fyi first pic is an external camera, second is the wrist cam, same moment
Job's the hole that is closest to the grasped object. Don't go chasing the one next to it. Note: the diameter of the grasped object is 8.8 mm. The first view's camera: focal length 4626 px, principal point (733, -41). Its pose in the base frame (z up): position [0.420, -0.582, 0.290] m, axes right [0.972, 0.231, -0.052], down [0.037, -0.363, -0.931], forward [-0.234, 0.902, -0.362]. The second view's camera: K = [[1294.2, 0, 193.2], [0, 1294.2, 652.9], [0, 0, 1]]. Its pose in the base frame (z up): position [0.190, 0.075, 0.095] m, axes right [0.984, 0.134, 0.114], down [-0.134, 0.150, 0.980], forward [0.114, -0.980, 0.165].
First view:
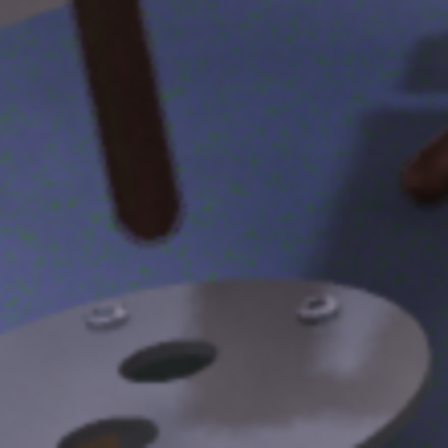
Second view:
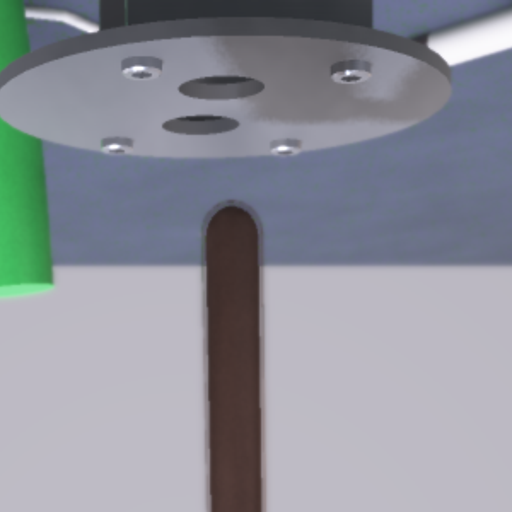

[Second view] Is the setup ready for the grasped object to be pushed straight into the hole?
Yes. It's lined up and straight, so guide it straight in.
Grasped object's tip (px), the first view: (154, 243)
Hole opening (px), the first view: (168, 361)
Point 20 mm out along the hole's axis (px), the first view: (137, 209)
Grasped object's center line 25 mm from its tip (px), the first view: (115, 49)
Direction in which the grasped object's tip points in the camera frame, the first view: [0.14, 0.93, 0.34]
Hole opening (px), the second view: (221, 88)
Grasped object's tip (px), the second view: (231, 200)
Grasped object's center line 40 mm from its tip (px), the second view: (235, 486)
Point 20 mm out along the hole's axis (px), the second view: (224, 236)
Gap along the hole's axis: 15.2 mm
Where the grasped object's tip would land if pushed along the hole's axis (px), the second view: (229, 86)
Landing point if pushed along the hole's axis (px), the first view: (178, 358)

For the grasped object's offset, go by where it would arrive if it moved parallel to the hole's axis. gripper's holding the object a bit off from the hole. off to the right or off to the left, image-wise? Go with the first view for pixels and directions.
to the right

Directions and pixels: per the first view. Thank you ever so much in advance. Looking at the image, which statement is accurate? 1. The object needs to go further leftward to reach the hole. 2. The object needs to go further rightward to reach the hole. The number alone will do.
1
